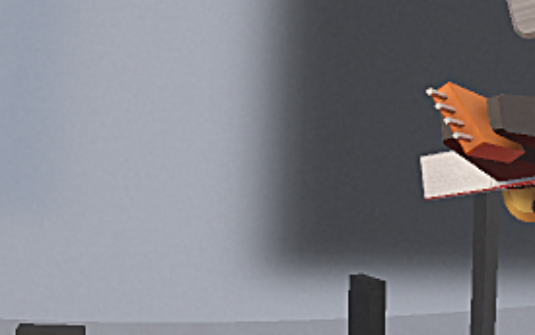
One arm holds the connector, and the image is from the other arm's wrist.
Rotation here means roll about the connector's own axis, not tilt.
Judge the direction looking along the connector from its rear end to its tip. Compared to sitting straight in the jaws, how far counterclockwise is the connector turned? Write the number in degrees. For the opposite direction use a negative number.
-24
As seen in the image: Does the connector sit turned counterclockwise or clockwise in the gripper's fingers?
counterclockwise
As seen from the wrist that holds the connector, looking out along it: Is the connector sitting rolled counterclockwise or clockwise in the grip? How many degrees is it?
clockwise, 24 deg
